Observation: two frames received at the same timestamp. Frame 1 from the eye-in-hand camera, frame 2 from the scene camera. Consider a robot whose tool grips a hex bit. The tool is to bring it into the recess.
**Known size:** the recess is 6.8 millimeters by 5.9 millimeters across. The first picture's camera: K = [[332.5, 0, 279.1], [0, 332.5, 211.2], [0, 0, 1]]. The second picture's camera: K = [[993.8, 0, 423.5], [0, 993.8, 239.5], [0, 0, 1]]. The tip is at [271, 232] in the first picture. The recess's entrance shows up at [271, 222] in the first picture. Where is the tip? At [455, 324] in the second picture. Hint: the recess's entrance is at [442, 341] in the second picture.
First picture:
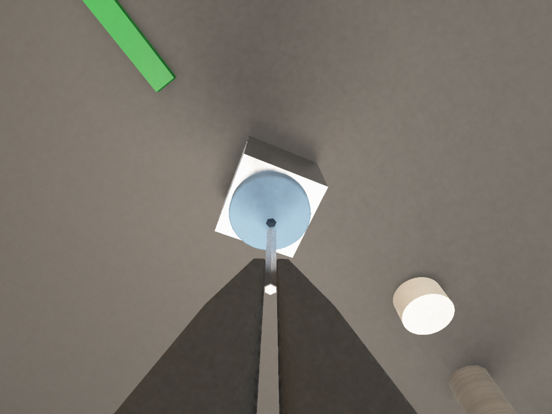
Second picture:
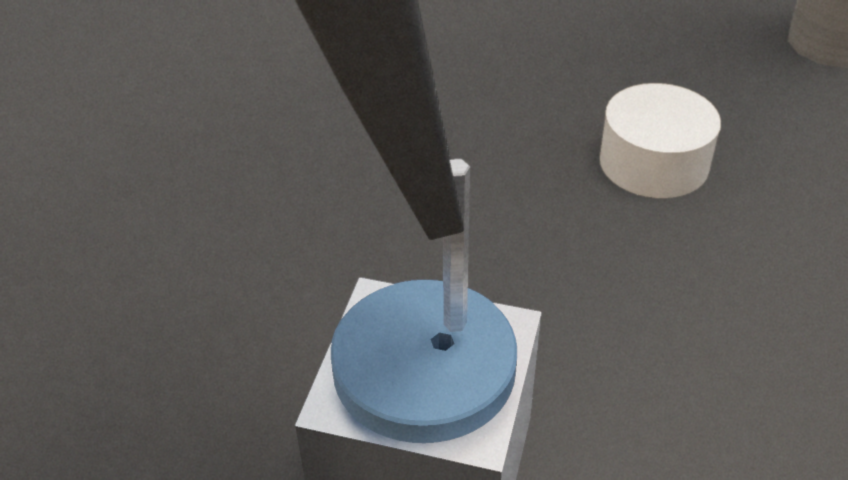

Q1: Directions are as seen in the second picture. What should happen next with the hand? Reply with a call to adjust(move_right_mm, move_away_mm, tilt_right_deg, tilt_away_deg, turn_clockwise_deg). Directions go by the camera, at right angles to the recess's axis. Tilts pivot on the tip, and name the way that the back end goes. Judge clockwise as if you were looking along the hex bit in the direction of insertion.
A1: adjust(-3.4, -0.7, 0, 1, 21)
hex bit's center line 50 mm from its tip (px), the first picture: [270, 281]
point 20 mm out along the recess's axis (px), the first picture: [271, 238]
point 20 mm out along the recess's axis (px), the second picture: [442, 291]
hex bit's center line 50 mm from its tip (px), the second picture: [456, 185]
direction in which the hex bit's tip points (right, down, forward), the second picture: [0.02, 0.71, 0.71]
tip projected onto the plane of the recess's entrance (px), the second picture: [455, 339]
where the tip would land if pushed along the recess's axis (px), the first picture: [271, 227]
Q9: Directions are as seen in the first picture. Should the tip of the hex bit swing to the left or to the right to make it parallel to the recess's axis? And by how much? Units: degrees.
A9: left, 0.7°
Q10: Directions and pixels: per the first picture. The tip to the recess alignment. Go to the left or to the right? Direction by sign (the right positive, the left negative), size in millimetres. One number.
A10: -0.2
